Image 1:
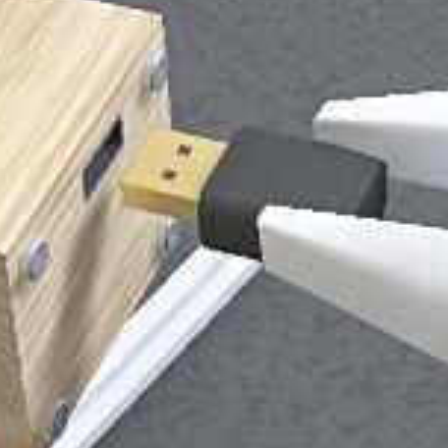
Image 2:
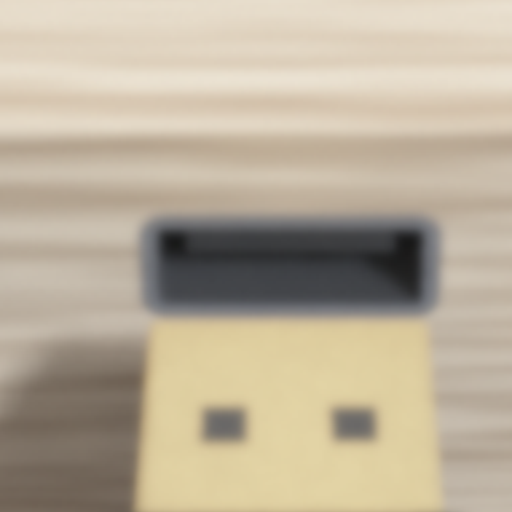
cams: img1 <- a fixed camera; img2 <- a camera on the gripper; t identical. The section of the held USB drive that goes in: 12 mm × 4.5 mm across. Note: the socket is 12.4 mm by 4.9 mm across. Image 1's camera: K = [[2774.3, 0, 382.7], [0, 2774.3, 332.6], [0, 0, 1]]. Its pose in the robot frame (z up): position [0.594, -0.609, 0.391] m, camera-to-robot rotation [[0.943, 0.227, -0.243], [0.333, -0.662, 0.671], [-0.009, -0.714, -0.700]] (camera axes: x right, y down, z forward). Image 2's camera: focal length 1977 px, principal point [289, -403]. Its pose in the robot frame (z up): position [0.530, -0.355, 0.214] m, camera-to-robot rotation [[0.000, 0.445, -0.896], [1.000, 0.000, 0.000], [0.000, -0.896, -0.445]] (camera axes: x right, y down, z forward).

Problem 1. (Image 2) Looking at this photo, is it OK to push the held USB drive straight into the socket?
Yes. It's lined up and straight, so slide it straight in.

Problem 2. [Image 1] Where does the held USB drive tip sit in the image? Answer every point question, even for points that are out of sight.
[138, 166]

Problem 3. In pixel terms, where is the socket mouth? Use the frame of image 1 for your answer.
[102, 158]

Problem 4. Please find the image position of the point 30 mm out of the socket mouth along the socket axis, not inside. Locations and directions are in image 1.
[311, 206]

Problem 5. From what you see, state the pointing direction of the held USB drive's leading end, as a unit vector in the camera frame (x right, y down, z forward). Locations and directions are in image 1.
[-0.94, -0.23, 0.24]

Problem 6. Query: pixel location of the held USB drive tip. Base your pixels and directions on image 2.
[289, 354]

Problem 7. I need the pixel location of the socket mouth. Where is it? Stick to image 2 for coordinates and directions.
[290, 266]

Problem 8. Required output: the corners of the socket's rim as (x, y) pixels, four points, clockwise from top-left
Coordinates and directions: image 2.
[154, 226], [426, 226], [423, 305], [158, 305]

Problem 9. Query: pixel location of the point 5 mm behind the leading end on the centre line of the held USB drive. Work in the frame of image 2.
[289, 449]

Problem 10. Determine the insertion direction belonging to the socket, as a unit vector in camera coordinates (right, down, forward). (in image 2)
[0.00, -0.44, 0.90]

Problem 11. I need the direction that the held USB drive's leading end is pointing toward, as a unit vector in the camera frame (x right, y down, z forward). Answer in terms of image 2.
[0.00, -0.45, 0.90]

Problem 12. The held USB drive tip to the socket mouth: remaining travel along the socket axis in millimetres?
5.3 mm

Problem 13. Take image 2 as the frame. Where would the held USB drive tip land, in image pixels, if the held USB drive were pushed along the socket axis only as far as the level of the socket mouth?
[289, 264]

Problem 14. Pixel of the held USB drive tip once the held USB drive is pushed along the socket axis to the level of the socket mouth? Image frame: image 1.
[102, 158]

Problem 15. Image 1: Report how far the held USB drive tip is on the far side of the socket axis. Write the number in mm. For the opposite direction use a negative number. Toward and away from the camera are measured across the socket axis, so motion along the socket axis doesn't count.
-0.1
